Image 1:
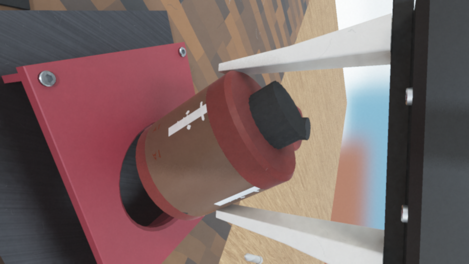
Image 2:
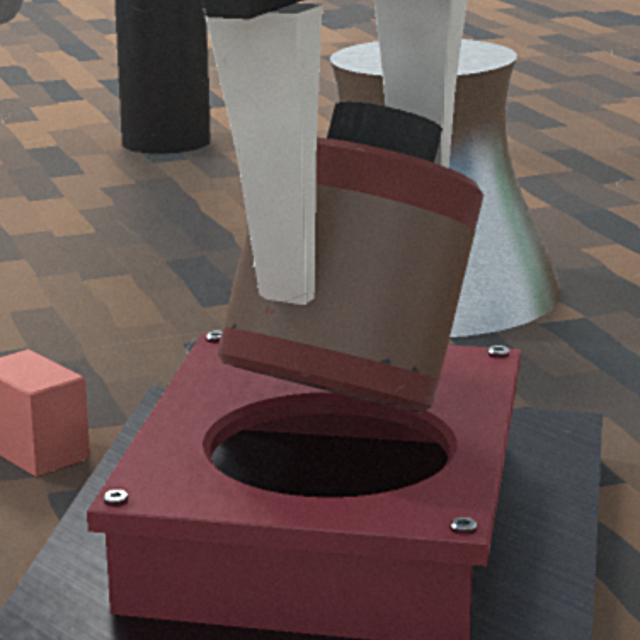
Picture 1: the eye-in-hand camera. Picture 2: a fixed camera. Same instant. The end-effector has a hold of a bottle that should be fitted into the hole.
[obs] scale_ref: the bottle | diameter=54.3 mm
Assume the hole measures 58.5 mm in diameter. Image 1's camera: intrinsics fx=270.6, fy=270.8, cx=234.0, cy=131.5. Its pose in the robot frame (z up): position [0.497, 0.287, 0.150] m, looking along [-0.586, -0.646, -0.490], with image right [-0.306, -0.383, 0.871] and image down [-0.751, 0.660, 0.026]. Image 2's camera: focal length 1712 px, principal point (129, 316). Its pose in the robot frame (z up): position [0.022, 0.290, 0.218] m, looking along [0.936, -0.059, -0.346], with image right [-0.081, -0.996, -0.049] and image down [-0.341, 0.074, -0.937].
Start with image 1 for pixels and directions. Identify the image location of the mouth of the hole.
(165, 174)
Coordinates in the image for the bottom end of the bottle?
(176, 170)
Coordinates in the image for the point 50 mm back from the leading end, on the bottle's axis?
(253, 128)
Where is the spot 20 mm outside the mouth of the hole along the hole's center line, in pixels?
(194, 178)
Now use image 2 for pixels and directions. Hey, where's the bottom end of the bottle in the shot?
(322, 387)
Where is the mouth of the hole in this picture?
(328, 441)
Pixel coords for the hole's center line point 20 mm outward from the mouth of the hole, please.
(328, 365)
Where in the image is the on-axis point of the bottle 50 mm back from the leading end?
(370, 190)
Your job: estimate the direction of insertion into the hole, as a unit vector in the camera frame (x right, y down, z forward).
[0.05, 0.94, 0.35]
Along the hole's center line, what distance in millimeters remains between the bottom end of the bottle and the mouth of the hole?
11.8 mm
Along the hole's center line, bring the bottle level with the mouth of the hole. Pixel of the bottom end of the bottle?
(322, 431)
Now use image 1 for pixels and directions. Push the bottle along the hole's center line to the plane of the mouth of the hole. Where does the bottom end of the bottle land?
(160, 168)
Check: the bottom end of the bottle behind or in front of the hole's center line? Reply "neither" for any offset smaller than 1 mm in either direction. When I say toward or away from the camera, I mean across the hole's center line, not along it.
In front
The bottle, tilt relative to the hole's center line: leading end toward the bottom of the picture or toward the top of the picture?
Down
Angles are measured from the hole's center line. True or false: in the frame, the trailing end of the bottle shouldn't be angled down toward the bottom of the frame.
False
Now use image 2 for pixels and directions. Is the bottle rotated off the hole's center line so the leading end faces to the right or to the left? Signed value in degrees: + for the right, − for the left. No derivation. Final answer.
-14.3
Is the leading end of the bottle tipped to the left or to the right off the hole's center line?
Left
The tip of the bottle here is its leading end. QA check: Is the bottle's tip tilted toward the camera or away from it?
The tip is tilted 23.9° toward the camera.
